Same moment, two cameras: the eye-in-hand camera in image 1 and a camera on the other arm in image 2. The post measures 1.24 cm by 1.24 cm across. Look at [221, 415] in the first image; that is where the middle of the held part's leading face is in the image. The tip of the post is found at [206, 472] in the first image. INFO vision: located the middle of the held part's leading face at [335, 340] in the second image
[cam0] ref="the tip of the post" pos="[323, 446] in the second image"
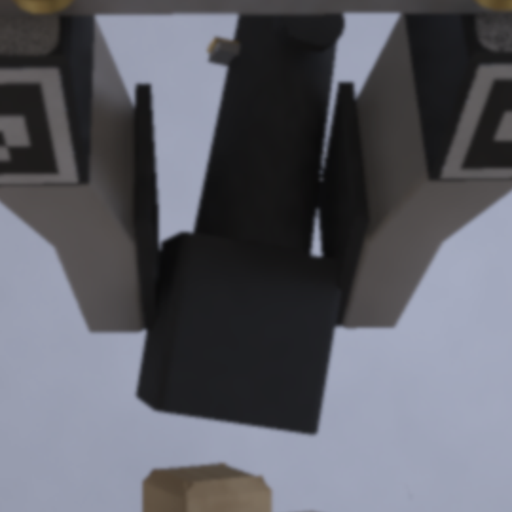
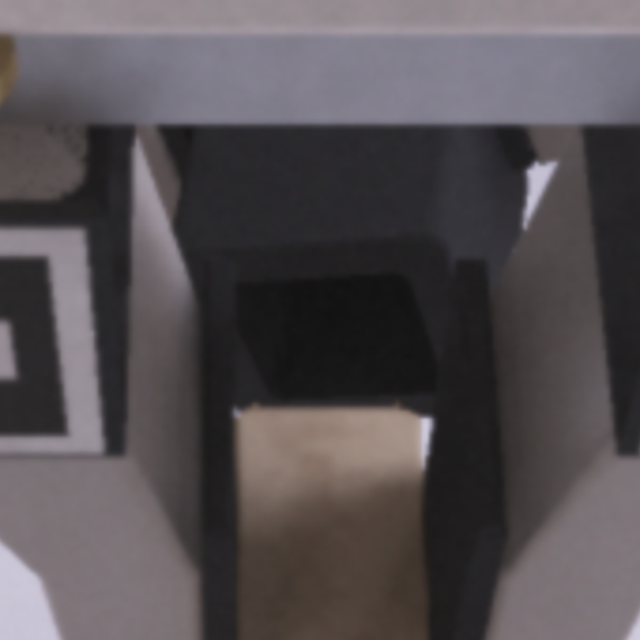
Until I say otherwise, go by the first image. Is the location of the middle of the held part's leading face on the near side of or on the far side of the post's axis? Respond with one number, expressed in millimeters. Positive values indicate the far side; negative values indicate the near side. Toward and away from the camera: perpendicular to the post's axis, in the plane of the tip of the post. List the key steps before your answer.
The first image: leading end at [221, 415], post at [206, 472]
The second image: leading end at [335, 340], post at [323, 446]
Let g be the gap along the axis, d the offset away from the first image's camera, and s the offset to the right in the first image
s ≈ 1.8 mm
In the first image it looks 6.9 mm out along the axis: 0.98 g + 0.2 d = 6.9
In the second image it looks 7.3 mm out along the axis: 0.83 g - 0.5 d + 0.24 s = 7.3
Solving: g = 7.4 mm, d = -1.5 mm
Answer: -1.5

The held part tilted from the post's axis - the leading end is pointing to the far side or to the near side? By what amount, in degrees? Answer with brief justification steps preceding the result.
If it were straight, the held part would be seen about 82° from end-on
It's seen about 86° from end-on
Its back end leans 86 - 82 = 4° to the far side, so its leading end points to the near side
Answer: 4° to the near side

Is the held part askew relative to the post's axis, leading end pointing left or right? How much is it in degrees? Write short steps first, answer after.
Leading end at [221, 415]
30 mm back along its center line: [261, 175]
If it were straight, that would be at [224, 170]
The difference has a component of 37.6 px right
At about 8.18 px/mm, that's 37.6 / 8.18 = 4.6 mm
Its back end leans asin(4.6 / 30) = 9° that way, so its leading end points left
Answer: 9° left

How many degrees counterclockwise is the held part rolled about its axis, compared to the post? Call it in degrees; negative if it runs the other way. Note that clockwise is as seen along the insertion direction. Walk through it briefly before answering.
Across its leading end, its midline runs from [142, 403] to [298, 427]
Matched to the post, that would run from [149, 406] to [288, 424]
So it's rolled about 18° clockwise
Answer: -18

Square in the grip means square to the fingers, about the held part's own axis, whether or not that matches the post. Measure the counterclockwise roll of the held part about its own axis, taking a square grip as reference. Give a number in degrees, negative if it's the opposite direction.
9
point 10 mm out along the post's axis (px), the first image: [207, 392]
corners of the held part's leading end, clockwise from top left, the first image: [133, 396], [278, 419], [320, 436], [152, 411]
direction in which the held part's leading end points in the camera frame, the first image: [-0.16, 0.99, 0.00]
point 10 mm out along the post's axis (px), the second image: [320, 328]
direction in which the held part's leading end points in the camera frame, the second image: [-0.17, 0.89, -0.42]
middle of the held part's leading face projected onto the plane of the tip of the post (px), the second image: [337, 428]
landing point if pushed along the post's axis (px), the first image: [220, 474]

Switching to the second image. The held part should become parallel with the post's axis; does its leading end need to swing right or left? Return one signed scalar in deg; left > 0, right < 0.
-10
